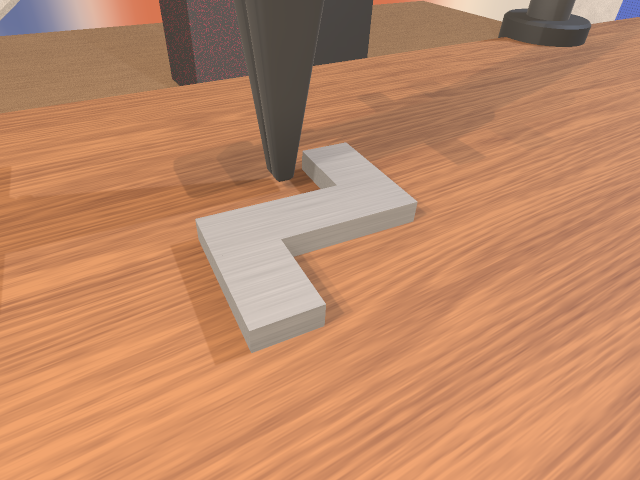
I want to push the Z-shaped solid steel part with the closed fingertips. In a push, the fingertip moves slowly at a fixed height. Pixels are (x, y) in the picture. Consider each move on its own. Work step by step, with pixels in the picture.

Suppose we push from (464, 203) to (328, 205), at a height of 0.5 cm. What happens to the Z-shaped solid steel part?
Center of mass: (311, 220)
Looking along the push, its line passes 1.1 cm right of the center of mass.
Pushing on the right turns it counterclockwise.
Answer: It slides, and turns counterclockwise by about 5° (seen from above).

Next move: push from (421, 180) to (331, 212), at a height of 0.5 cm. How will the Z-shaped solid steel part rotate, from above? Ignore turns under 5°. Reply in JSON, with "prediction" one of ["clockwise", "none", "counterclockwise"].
Center of mass: (311, 220)
The line of the push goes through the center of mass.
That leaves almost no lever to turn it.
Answer: {"prediction": "none"}
